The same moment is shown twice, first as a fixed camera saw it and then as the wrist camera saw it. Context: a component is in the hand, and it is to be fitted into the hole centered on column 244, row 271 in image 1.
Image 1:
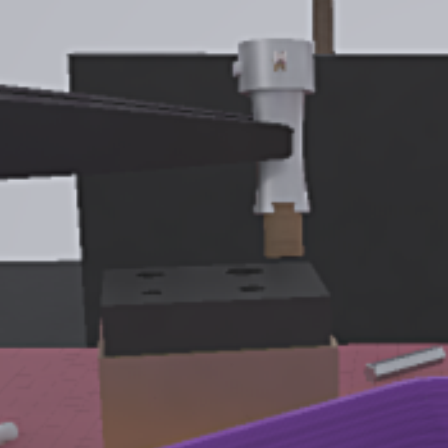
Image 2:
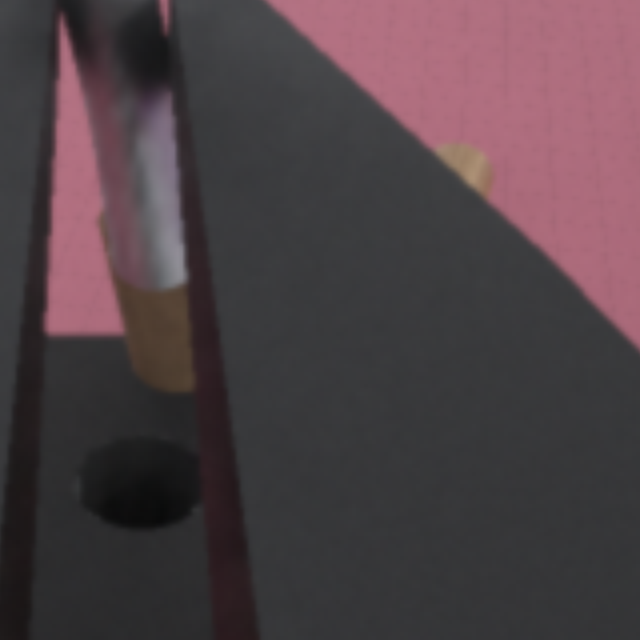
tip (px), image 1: [284, 256]
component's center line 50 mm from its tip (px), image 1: [277, 99]
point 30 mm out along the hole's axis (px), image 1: [241, 177]
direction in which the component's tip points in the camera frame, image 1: [0.03, 1.00, 0.06]
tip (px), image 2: [190, 354]
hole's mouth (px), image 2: [141, 479]
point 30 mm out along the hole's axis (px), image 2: [141, 208]
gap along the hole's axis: 5 mm
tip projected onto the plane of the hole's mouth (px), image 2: [190, 395]
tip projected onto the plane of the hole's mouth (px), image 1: [284, 272]
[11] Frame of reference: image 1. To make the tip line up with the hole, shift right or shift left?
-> left
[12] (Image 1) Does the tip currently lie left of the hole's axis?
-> no
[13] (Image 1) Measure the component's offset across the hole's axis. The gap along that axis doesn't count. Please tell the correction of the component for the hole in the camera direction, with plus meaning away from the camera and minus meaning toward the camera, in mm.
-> +4 mm
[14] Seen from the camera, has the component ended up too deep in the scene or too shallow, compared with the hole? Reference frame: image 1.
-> Too shallow
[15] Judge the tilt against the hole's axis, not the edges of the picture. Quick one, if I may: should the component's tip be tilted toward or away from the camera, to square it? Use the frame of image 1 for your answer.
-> Away
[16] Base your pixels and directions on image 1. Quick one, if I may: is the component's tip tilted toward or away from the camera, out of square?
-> Toward
